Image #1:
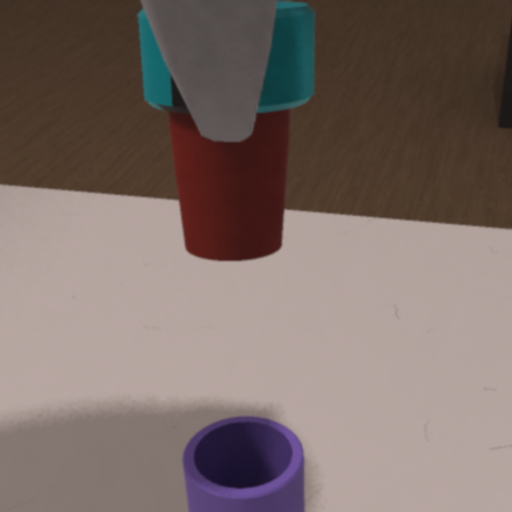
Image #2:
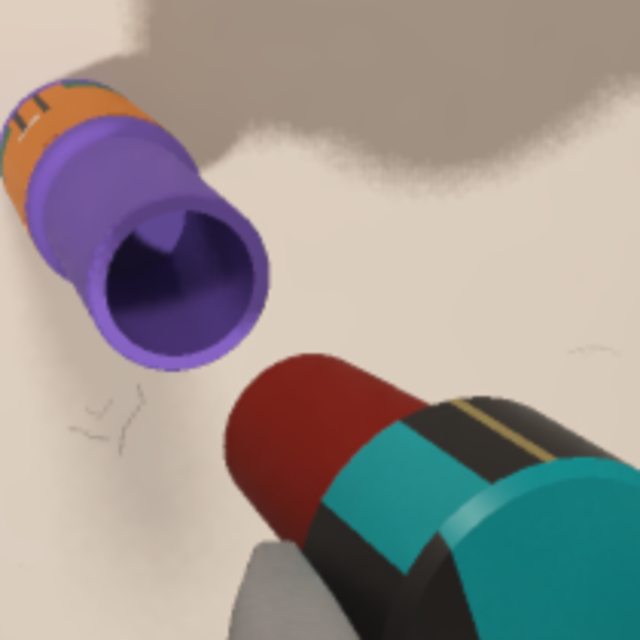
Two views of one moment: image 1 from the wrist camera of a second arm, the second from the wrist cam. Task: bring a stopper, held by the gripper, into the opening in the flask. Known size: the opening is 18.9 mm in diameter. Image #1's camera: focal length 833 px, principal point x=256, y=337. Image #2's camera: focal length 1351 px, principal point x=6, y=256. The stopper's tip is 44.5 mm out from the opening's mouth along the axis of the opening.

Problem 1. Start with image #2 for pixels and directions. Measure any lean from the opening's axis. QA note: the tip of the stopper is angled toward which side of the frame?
Left
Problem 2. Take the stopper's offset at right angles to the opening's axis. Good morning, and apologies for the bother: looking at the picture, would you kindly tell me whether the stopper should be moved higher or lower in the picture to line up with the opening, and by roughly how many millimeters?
Higher, by 1 mm
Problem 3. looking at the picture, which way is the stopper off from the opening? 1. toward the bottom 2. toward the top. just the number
1
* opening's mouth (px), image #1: x=243, y=453
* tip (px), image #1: x=233, y=245
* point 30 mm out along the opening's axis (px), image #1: x=234, y=321
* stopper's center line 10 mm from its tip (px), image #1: x=231, y=184
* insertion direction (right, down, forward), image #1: [0.04, 0.83, 0.56]
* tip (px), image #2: x=300, y=432
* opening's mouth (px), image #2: x=180, y=284
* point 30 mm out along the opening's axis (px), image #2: x=251, y=370
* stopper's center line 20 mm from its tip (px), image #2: x=421, y=530
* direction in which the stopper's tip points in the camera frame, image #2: [-0.28, -0.26, 0.92]
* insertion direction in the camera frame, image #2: [-0.12, -0.27, 0.95]
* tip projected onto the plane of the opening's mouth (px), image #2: x=183, y=289
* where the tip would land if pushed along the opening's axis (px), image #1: x=246, y=452
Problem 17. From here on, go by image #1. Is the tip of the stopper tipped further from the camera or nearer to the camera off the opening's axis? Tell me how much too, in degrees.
9 deg nearer
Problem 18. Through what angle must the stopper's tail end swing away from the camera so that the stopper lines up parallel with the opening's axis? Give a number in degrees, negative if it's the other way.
-9
